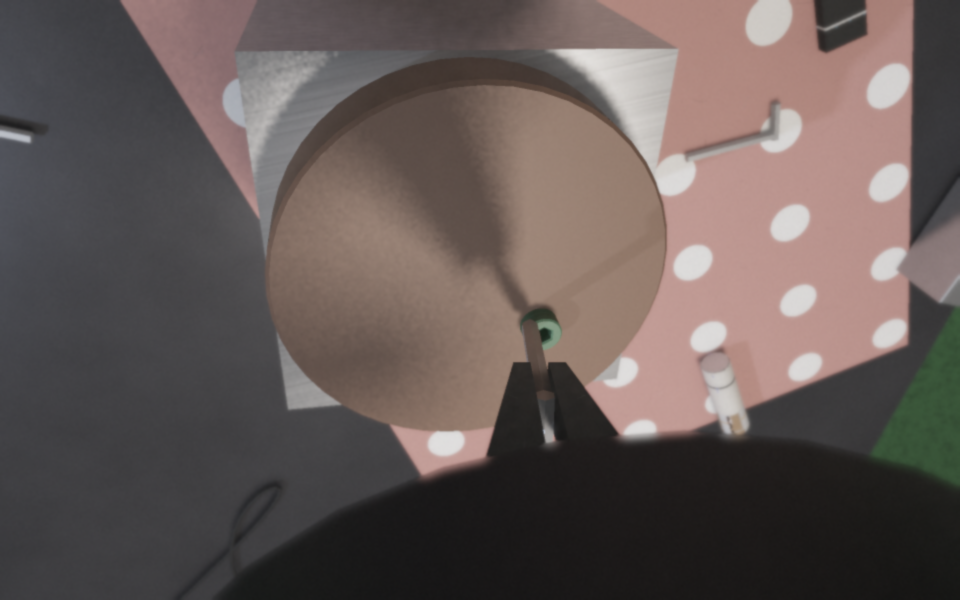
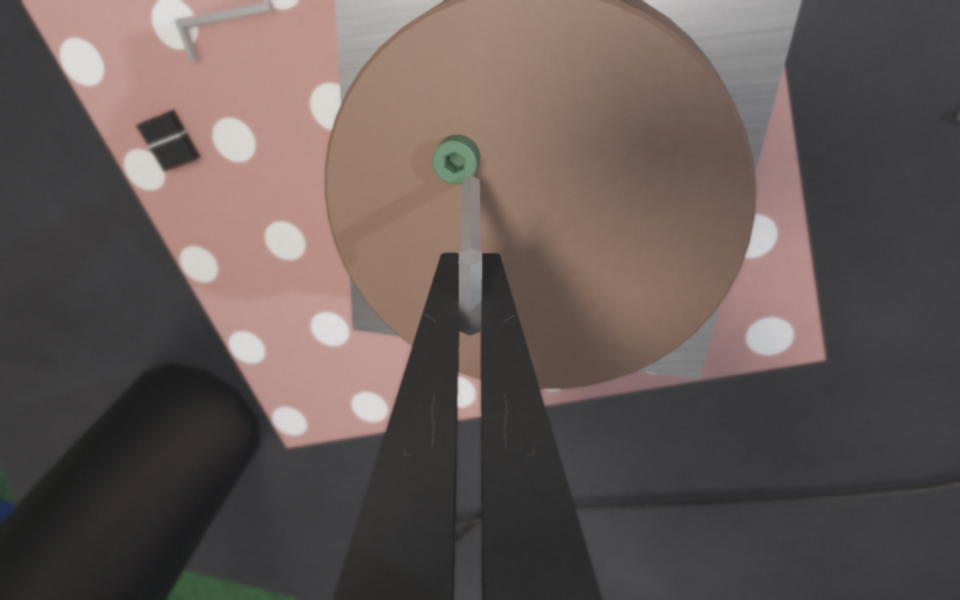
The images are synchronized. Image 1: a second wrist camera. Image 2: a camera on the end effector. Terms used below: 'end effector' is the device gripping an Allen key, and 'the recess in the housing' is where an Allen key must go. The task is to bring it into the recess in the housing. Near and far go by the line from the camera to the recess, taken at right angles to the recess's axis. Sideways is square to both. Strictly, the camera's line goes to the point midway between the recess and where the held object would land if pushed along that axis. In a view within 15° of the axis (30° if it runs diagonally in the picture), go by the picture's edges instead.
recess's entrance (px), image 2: (453, 163)
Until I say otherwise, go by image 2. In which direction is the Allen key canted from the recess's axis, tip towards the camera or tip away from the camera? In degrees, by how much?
towards, 8°
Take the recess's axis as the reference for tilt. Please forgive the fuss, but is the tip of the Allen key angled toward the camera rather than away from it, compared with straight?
Yes
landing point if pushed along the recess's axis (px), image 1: (529, 325)
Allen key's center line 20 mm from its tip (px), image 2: (470, 246)
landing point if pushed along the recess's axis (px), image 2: (471, 182)
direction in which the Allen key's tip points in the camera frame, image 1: [0.00, -0.33, 0.94]
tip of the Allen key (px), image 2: (471, 183)
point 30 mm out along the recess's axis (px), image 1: (581, 423)
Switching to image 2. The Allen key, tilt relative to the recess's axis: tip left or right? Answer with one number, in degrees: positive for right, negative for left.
-15
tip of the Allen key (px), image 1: (529, 326)
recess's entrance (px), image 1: (543, 336)
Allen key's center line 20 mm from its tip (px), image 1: (536, 362)
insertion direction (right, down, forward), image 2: [0.17, -0.50, 0.85]
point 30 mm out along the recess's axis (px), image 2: (416, 224)
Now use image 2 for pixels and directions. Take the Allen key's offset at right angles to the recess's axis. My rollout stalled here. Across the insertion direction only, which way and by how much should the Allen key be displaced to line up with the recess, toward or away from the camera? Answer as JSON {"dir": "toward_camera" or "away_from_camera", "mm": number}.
{"dir": "toward_camera", "mm": 1.5}
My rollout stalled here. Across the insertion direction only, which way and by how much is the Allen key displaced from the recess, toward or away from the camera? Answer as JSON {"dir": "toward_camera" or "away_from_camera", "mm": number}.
{"dir": "away_from_camera", "mm": 1.5}
